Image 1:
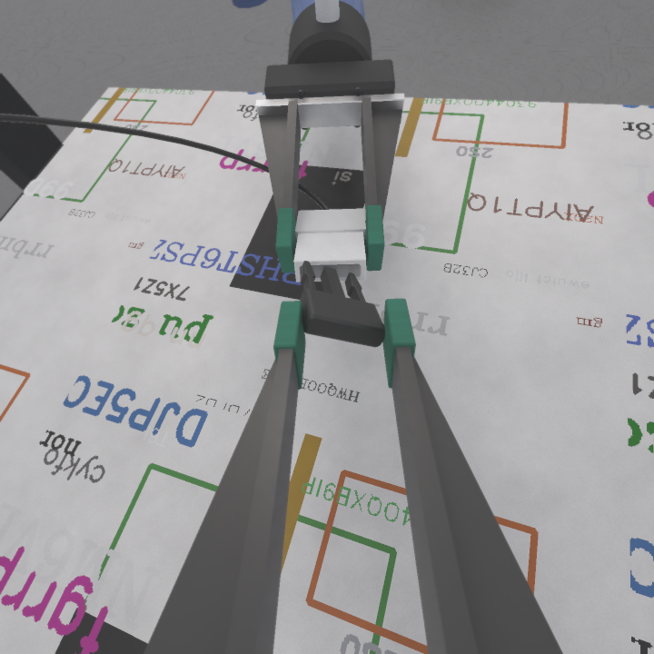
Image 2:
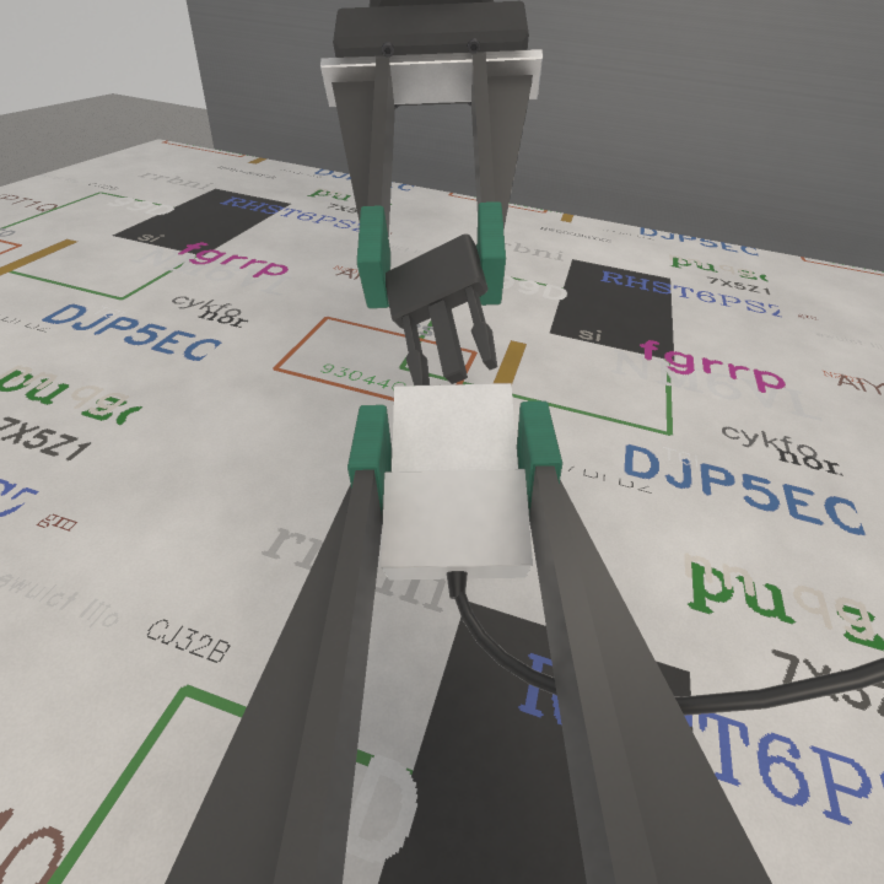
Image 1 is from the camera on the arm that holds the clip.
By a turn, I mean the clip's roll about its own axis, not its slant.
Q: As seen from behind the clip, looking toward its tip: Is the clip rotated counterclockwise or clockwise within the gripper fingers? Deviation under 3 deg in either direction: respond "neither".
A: Clockwise
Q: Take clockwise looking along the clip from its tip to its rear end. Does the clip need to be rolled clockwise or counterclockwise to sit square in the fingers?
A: Clockwise
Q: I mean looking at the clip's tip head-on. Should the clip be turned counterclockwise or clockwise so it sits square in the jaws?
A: Clockwise
